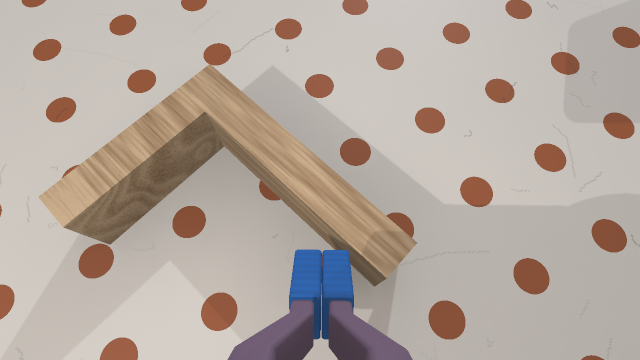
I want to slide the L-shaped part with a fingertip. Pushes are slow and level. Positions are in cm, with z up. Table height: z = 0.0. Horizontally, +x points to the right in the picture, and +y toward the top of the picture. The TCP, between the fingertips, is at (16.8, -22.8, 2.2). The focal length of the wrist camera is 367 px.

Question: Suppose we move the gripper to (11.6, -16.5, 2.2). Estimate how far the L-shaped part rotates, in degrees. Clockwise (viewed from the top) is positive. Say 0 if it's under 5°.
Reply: 0

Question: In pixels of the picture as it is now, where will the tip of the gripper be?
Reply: (183, 100)

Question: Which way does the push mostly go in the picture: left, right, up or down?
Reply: up

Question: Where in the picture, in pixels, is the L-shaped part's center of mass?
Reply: (236, 171)

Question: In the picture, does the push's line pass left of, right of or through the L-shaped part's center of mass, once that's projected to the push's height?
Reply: Through it
